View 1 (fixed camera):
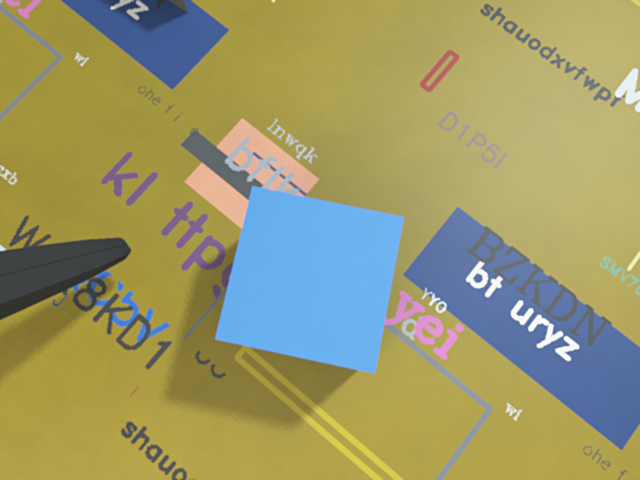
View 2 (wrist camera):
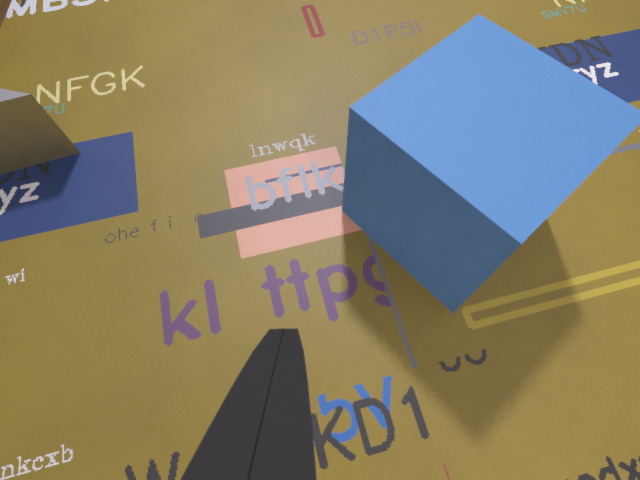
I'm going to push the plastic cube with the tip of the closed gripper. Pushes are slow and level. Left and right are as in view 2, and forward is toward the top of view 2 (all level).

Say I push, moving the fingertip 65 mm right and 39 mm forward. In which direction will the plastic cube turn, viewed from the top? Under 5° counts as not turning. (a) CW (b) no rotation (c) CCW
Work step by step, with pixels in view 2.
The push goes from [284, 334] to [507, 203].
In view 2, it goes mostly right.
The center of mass is at [465, 172]. Projected to the push's height, it's at [463, 176].
The push's line passes below the center of mass.
Pushing right, below the center of mass, turns it counterclockwise.
Answer: c

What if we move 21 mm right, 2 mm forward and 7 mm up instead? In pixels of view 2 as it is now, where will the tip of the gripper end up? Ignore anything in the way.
[365, 321]

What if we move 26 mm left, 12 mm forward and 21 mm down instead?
[211, 313]

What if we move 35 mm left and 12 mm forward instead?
[156, 292]

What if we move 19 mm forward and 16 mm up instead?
[281, 240]

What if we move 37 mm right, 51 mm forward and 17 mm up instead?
[420, 137]

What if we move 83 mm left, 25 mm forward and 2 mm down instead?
[4, 253]
